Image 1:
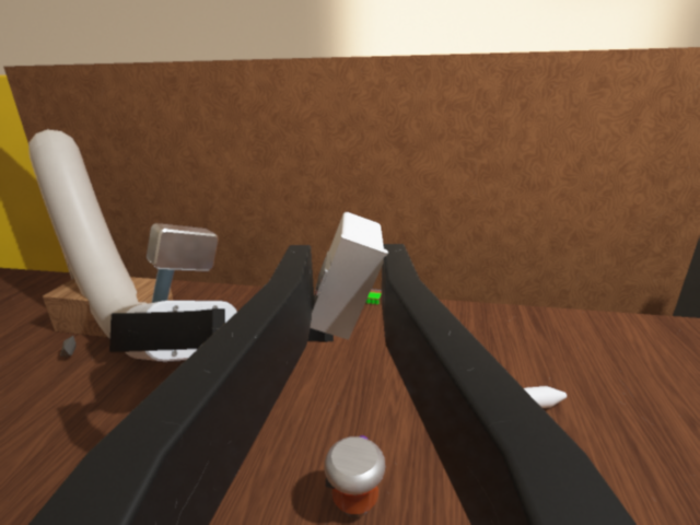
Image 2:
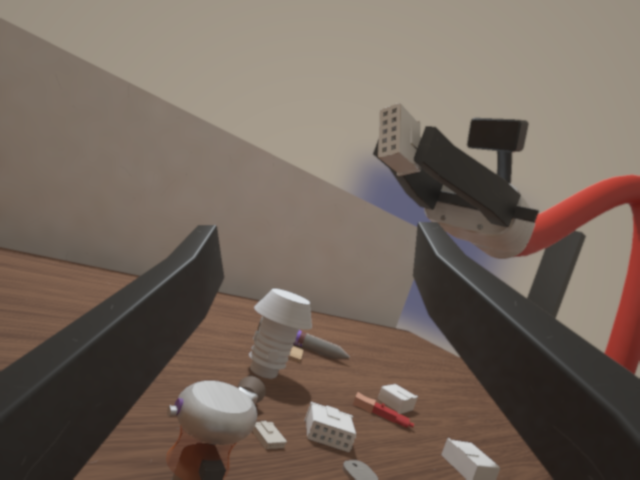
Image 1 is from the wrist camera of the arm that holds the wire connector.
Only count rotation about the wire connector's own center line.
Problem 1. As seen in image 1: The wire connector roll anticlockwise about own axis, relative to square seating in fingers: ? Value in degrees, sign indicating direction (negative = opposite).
-22
